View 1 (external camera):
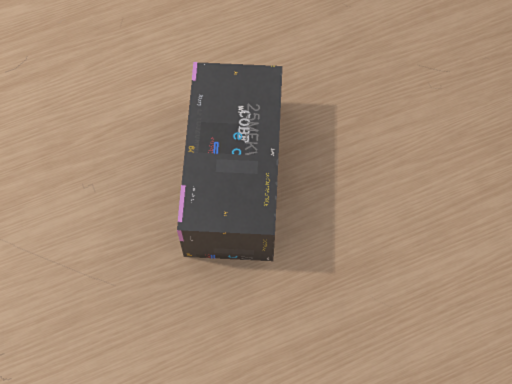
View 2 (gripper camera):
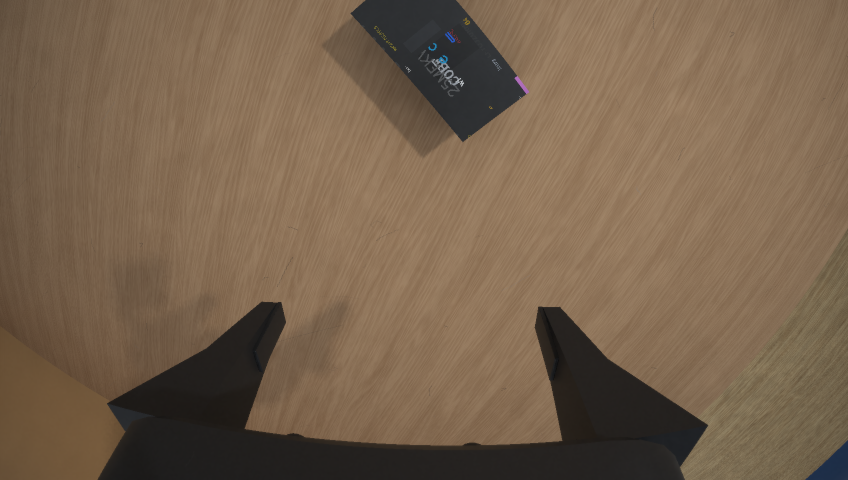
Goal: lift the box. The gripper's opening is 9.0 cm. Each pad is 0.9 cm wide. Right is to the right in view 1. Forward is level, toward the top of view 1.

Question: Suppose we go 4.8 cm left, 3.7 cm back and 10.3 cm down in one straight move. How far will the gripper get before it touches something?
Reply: All the way
